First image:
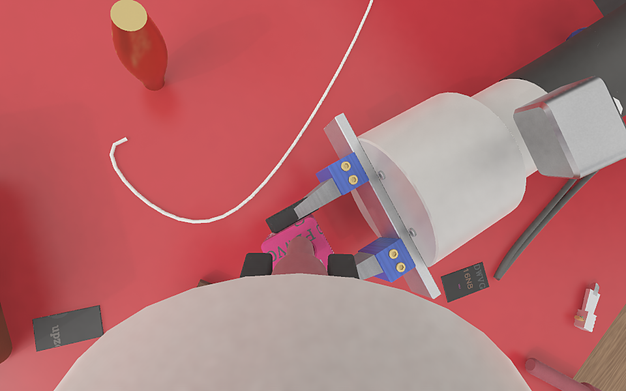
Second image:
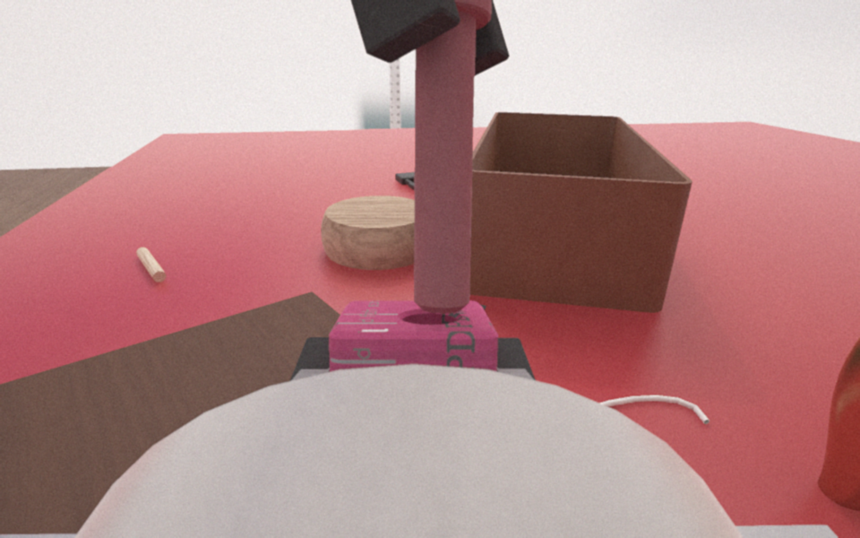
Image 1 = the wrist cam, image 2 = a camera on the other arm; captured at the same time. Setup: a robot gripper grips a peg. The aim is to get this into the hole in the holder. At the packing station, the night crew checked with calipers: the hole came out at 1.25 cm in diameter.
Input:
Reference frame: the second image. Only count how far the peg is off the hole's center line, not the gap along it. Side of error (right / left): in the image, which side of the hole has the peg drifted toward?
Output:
Right
